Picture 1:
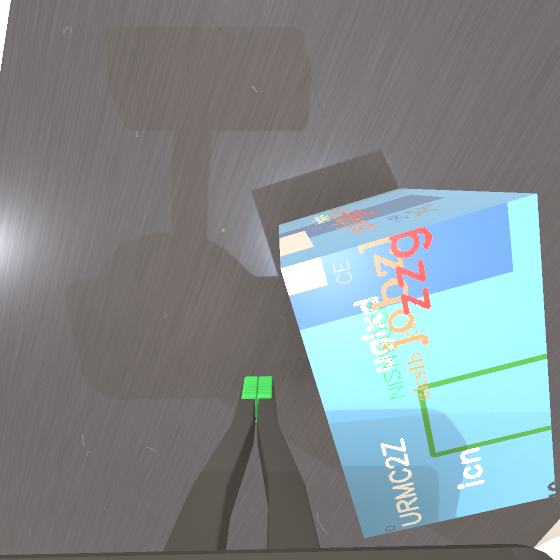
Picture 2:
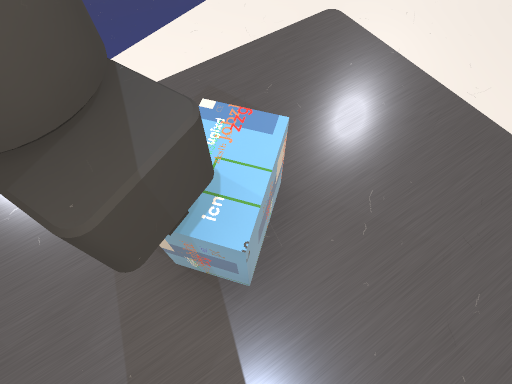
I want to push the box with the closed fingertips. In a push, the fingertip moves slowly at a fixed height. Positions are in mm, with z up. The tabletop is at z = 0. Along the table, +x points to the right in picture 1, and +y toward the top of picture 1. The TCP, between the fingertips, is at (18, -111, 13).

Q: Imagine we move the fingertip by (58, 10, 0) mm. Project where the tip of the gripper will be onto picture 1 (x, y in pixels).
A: (381, 369)

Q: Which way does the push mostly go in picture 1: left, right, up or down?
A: right

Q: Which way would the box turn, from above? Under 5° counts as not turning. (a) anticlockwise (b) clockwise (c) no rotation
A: a
